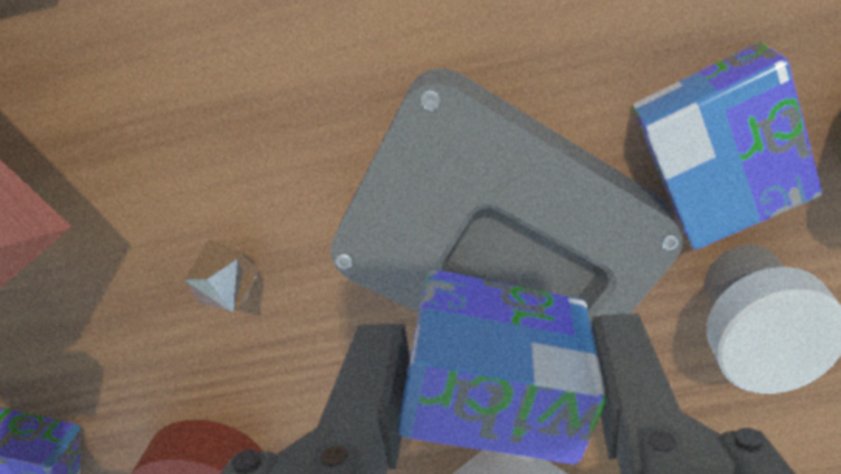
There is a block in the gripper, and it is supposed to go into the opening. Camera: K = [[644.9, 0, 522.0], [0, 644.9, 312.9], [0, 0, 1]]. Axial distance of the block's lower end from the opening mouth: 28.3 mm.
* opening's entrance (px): (526, 278)
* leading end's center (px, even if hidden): (500, 318)
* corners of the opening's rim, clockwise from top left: (481, 204), (617, 279), (566, 342), (435, 277)
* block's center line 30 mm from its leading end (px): (500, 397)
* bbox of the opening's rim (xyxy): [435, 204, 617, 342]
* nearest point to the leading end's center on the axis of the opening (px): (530, 335)
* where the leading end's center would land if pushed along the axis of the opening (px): (499, 262)
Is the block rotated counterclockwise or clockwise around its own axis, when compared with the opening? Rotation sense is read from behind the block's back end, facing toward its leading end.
counterclockwise
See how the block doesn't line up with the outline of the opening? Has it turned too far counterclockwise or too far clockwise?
counterclockwise
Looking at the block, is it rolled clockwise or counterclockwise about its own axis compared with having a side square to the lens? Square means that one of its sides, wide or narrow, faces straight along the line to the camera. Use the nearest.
clockwise
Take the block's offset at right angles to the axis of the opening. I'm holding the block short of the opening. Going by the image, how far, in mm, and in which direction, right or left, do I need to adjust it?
8 mm, right
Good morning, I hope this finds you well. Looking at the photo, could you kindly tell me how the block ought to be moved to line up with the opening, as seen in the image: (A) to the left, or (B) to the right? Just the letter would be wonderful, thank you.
B
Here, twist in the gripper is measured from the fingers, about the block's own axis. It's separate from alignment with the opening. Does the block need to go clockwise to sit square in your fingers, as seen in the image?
No
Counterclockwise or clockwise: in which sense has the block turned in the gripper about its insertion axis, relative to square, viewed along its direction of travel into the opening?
Clockwise
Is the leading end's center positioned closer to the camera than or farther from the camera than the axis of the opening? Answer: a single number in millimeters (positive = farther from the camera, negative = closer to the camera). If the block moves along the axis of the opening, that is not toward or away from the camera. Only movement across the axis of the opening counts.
-6
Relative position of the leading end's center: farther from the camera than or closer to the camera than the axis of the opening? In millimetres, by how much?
closer, 6 mm
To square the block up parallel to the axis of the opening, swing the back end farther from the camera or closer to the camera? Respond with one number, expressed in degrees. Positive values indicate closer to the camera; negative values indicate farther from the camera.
0
